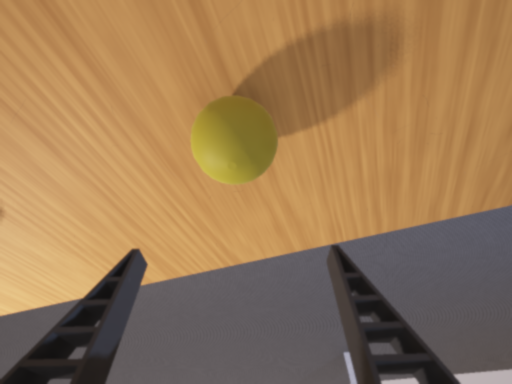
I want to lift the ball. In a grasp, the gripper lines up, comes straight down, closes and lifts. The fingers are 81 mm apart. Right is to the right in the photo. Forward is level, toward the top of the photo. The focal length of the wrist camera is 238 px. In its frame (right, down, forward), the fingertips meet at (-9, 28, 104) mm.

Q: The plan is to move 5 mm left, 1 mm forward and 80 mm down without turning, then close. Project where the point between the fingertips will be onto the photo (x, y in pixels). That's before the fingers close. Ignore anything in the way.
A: (234, 155)

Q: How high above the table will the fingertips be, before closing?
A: 52 mm

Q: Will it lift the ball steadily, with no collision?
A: No.

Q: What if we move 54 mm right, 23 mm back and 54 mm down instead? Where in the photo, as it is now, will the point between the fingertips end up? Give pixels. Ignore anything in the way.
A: (322, 206)

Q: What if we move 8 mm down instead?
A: (236, 241)

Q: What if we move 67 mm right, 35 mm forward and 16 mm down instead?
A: (404, 166)

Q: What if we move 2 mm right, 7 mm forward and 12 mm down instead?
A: (240, 224)

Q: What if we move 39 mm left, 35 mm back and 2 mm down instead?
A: (168, 290)

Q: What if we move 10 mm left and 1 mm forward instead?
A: (212, 253)

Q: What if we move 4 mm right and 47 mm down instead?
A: (246, 187)

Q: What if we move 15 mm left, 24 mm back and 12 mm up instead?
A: (205, 308)
